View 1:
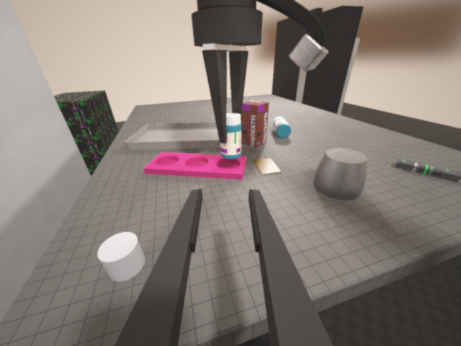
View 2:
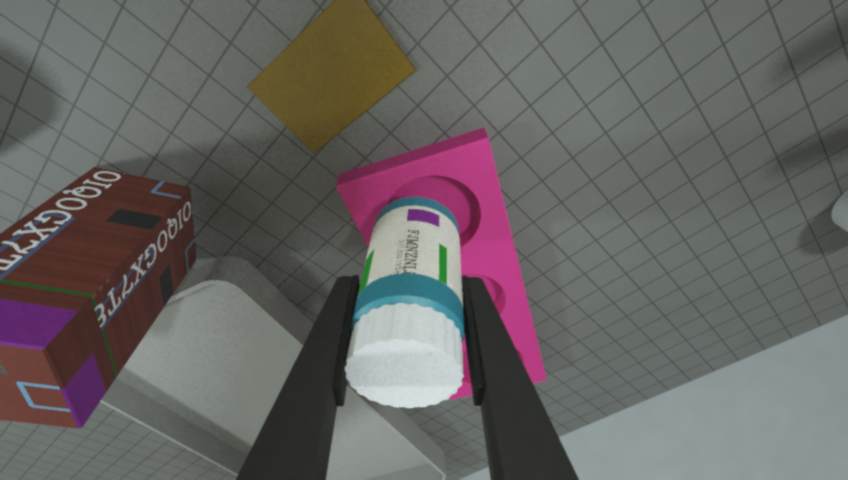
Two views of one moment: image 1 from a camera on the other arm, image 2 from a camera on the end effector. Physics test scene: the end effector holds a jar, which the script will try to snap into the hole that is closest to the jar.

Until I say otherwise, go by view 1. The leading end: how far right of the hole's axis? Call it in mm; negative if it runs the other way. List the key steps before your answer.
Leading end at [231, 155], hole at [228, 163]
Gap along the axis ≈ 11.4 mm
Pushed straight in, it lands at [231, 161]
Its miss has a component of 3.1 px right
Scale that way ≈ 0.59 px/mm
Offset = 3.1 / 0.59 = 5.3 mm
=> 5.3
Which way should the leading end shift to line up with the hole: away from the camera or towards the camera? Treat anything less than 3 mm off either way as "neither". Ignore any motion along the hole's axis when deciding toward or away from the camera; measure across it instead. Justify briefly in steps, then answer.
View 1: leading end at [231, 155], hole at [228, 163]
View 2: leading end at [416, 229], hole at [433, 218]
Let g be the gap along the axis, d the offset away from view 1's camera, and s the offset to the right in view 1
s ≈ 5.3 mm
In view 1 it looks 12.5 mm out along the axis: 0.89 g + 0.46 d = 12.5
In view 2 it looks -7.0 mm across the axis (right is positive): -0.91 d - 0.41 s = -7.0
Solving: g = 11.3 mm, d = 5.3 mm
=> Towards
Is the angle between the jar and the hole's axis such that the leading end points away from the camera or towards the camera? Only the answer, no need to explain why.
Towards
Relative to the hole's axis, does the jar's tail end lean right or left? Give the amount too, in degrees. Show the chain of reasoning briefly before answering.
Leading end at [231, 155]
50 mm back along its center line: [230, 126]
If it were straight, that would be at [230, 126]
The difference has a component of 0.3 px right
At about 0.64 px/mm, that's 0.3 / 0.64 = 0.5 mm
Its tail end leans asin(0.5 / 50) = 1° that way, so its leading end points left
=> 1° right
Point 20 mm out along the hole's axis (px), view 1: [227, 152]
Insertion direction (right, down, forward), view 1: [0.03, 0.86, 0.51]
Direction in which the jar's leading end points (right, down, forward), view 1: [0.02, 0.89, 0.45]
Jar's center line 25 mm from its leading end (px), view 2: [412, 272]
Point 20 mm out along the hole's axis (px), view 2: [435, 247]
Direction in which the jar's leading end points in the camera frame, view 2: [0.05, -0.62, 0.78]
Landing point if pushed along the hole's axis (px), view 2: [416, 214]
